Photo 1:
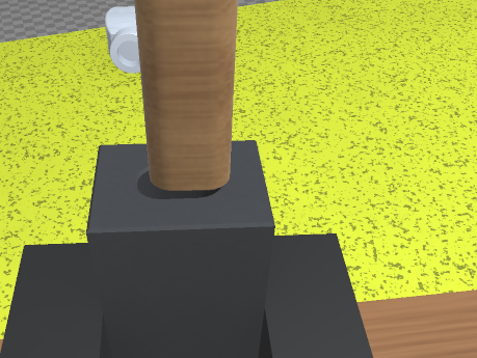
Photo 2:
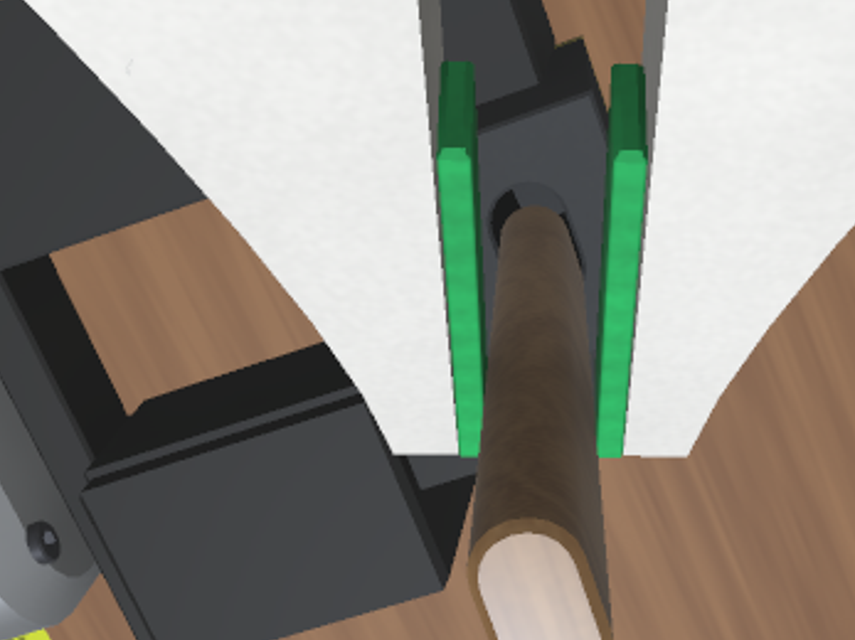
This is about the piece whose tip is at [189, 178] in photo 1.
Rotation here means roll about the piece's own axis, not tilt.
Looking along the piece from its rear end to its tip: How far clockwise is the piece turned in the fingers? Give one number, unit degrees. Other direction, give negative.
-18
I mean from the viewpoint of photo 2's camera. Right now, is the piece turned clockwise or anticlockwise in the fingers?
Anticlockwise
